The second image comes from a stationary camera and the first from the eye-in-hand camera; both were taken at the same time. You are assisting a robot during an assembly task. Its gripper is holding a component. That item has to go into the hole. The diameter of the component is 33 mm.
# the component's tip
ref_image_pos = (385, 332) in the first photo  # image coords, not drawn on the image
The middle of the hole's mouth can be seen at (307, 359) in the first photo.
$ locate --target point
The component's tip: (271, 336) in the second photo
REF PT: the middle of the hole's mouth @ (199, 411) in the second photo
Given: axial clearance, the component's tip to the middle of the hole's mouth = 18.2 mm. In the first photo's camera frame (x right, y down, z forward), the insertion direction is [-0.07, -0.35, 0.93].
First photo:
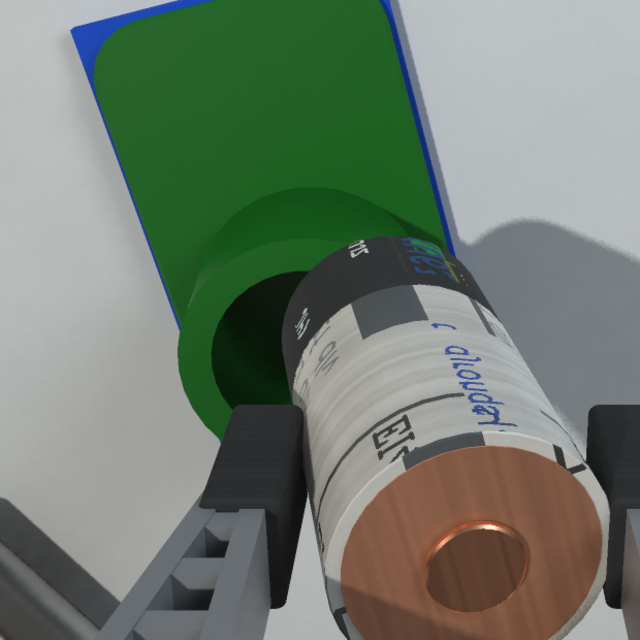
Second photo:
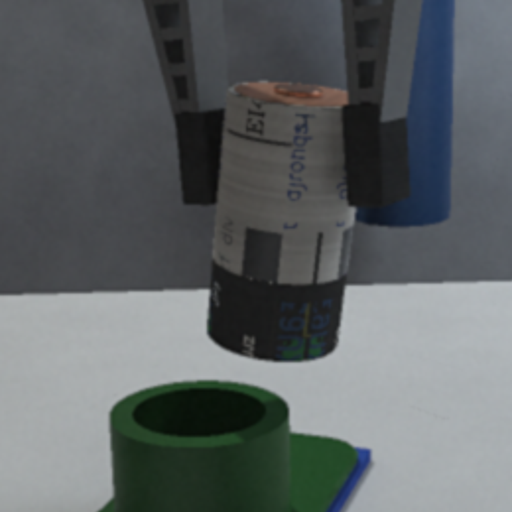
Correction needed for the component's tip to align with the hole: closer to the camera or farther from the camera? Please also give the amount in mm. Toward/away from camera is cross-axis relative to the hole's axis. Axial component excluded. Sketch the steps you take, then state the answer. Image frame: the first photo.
The first photo: tip at (385, 332), hole at (307, 359)
The second photo: tip at (271, 336), hole at (199, 411)
Let g be the gap along the axis, d the offset away from the first photo's camera, and s the offset to the right in the first photo
s ≈ 12.9 mm
In the first photo it looks -5.2 mm out along the axis: 0.45 g + 0.89 d - 0.06 s = -5.2
In the second photo it looks 17.8 mm out along the axis: 0.93 g - 0.28 d - 0.23 s = 17.8
Solving: g = 18.1 mm, d = -14.1 mm
Answer: Farther, 14.1 mm
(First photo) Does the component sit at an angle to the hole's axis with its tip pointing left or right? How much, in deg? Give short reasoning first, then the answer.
Tip at (385, 332)
50 mm back along its center line: (452, 508)
If it were straight, that would be at (395, 511)
The difference has a component of 57.7 px right
At about 8.39 px/mm, that's 57.7 / 8.39 = 6.9 mm
Its tail end leans asin(6.9 / 50) = 8° that way, so its tip points left
Answer: Left, 8 deg
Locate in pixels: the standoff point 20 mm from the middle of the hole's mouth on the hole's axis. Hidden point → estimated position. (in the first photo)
(302, 414)
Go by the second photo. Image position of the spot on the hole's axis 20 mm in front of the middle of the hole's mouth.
(196, 335)
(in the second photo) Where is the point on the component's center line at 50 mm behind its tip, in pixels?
(292, 140)
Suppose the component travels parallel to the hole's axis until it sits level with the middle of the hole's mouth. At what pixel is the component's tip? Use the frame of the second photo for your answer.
(273, 404)
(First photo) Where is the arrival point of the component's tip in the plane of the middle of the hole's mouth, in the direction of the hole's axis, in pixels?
(383, 287)
